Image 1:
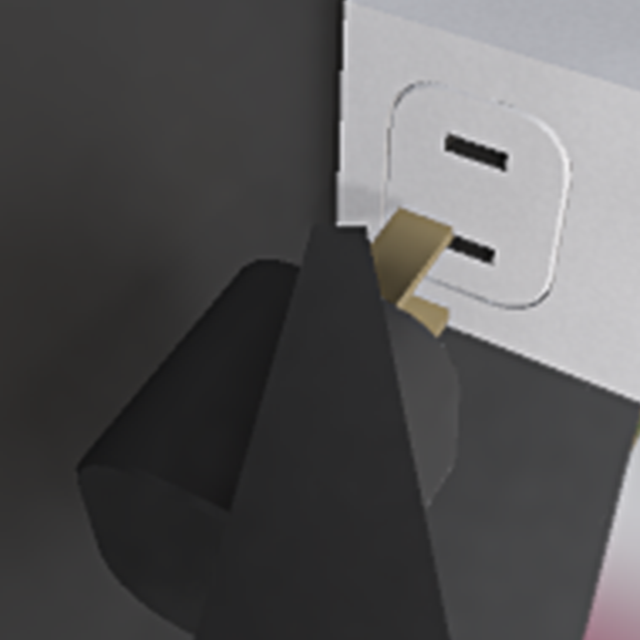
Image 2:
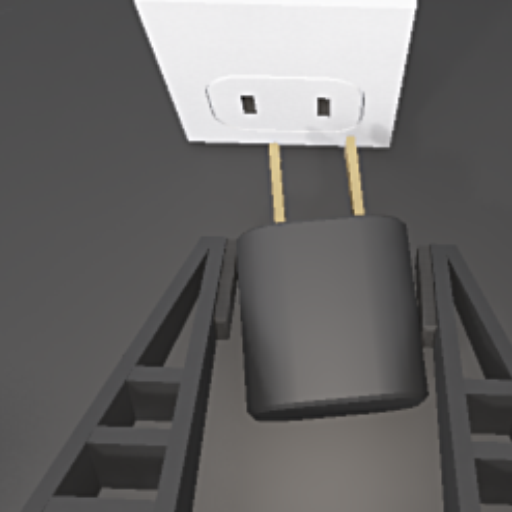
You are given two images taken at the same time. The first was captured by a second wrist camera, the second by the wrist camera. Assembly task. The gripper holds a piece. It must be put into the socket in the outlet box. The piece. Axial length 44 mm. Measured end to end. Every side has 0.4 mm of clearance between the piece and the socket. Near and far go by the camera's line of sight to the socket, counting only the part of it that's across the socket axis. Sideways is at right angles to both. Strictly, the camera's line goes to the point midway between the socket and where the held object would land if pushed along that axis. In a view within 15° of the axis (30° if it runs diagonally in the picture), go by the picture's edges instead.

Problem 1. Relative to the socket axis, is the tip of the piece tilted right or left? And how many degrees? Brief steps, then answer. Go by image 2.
Tip at [312, 145]
30 mm back along its center line: [329, 321]
If it were straight, that would be at [304, 321]
The difference has a component of 24.8 px right
At about 6.37 px/mm, that's 24.8 / 6.37 = 3.9 mm
Its rear end leans asin(3.9 / 30) = 7° that way, so its tip points left
Answer: Left, 7°

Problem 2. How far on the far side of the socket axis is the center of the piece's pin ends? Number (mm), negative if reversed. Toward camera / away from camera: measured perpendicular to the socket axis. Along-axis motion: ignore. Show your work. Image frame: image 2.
Image 2: tip at [312, 145], socket at [286, 106]
Image 1: tip at [426, 262], socket at [470, 200]
Let g be the gap along the axis, d the offset away from image 2's camera, and s the offset to the right in image 2
s ≈ 4.7 mm
In image 2 it looks 6.3 mm out along the axis: 0.9 g + 0.44 d - 0.01 s = 6.3
In image 1 it looks 0.7 mm across the axis (right is positive): -0.92 d + 0.4 s = 0.7
Solving: g = 6.4 mm, d = 1.3 mm
Answer: +1.3

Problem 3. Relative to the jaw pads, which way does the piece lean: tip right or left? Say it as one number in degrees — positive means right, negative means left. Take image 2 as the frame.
-7

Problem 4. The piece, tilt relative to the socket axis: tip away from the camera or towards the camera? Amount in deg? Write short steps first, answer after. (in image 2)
Tip at [312, 145]
30 mm back along its center line: [329, 321]
If it were straight, that would be at [304, 321]
The difference has a component of 0.0 px towards the camera
At about 1.25 px/mm, that's 0.0 / 1.25 = 0.0 mm
Its rear end leans asin(0.0 / 30) = 0° that way
Answer: 0°

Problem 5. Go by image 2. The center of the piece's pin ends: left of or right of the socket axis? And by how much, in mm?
Right, 4.7 mm
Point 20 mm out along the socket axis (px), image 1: [380, 307]
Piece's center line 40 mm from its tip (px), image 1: [219, 546]
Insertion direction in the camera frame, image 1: [0.51, -0.58, 0.63]
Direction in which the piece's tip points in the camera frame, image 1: [0.52, -0.67, 0.54]
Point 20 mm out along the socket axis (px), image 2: [280, 218]
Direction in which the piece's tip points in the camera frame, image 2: [-0.09, -0.95, 0.31]
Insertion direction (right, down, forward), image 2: [0.04, -0.95, 0.32]
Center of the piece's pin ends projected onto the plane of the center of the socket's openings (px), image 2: [313, 111]
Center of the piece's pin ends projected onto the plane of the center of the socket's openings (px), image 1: [453, 229]
